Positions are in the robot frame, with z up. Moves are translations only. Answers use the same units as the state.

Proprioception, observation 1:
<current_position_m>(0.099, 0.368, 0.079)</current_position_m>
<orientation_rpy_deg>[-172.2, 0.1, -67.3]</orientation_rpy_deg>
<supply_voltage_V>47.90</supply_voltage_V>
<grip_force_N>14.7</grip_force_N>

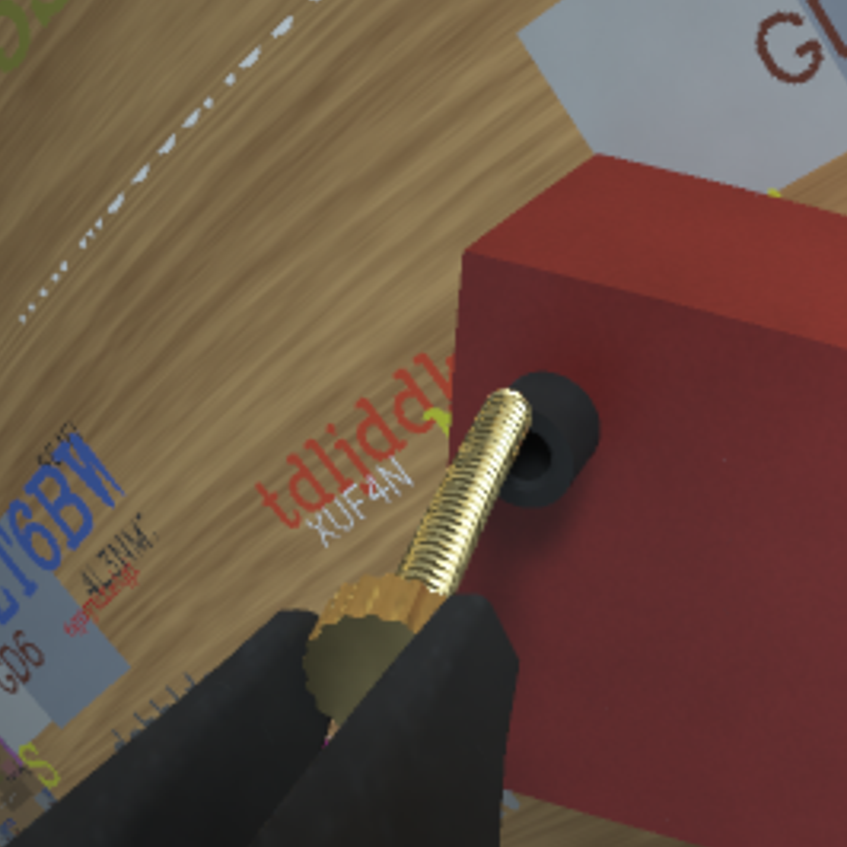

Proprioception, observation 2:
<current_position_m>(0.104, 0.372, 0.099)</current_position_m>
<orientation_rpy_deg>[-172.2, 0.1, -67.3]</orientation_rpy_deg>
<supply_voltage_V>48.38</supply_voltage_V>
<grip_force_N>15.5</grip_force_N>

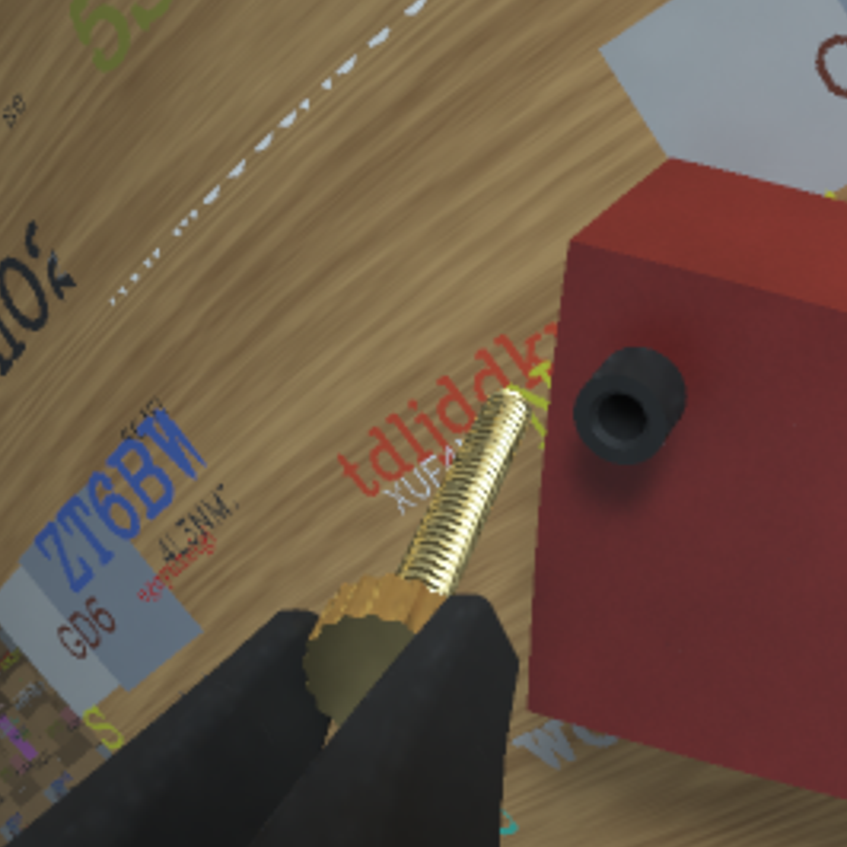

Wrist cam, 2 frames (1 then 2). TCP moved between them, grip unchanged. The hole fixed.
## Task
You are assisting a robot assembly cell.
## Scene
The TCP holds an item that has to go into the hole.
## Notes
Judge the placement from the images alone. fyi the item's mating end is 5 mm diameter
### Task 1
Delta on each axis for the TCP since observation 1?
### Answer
(0.005, 0.004, 0.020)

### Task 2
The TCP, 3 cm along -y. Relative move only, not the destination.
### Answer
(0.000, -0.030, 0.000)
